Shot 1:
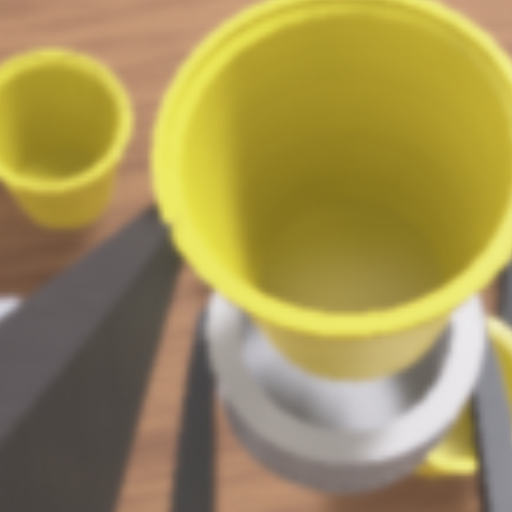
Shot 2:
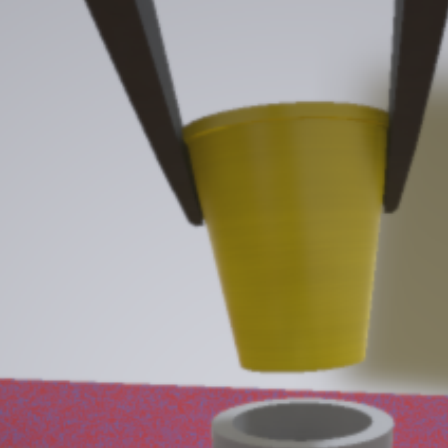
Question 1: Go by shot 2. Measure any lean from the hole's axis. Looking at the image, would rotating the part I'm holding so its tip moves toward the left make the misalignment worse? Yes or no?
No
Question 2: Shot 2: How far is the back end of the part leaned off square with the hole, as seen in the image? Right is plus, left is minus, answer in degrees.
-3°
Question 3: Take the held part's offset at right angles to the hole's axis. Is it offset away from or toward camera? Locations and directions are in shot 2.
Away
